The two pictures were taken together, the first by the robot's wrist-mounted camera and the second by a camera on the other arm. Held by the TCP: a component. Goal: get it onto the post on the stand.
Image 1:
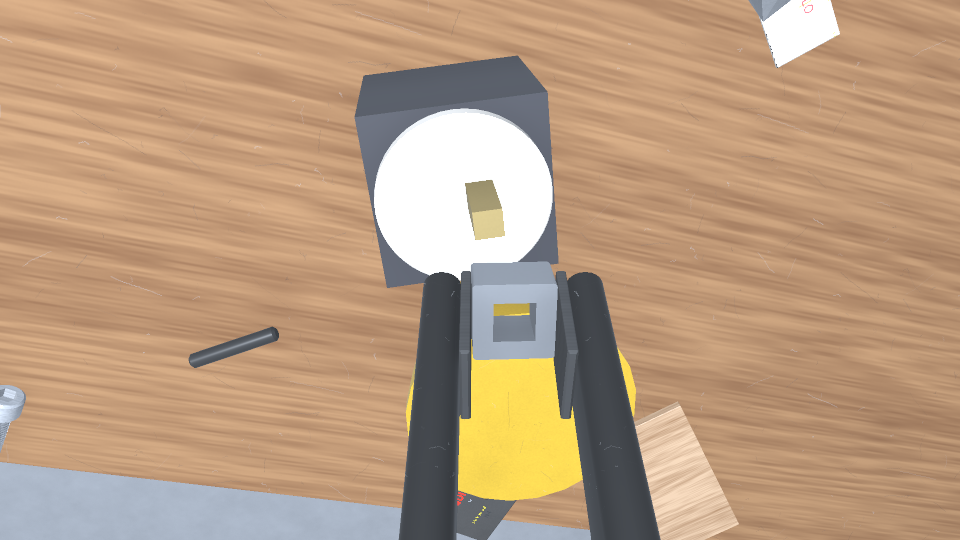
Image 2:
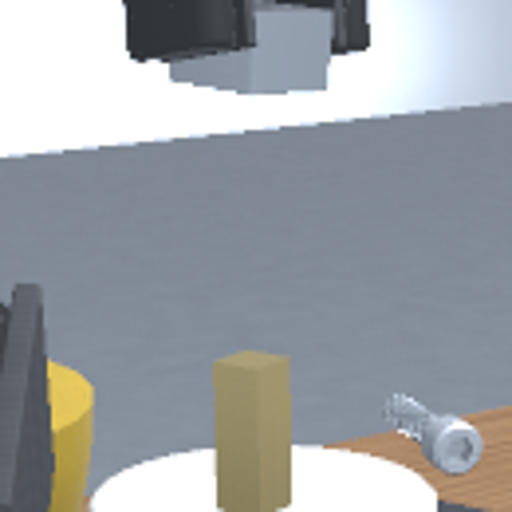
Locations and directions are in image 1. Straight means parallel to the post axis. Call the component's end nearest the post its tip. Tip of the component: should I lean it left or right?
Left.
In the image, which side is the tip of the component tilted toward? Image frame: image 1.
Right
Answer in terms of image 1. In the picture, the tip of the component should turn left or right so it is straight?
left
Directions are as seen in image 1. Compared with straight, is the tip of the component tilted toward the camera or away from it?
The tip is tilted 4.0° away from the camera.
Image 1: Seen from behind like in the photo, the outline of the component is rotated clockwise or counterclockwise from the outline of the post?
clockwise
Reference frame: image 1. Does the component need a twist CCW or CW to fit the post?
It needs a 6.2° twist CCW.
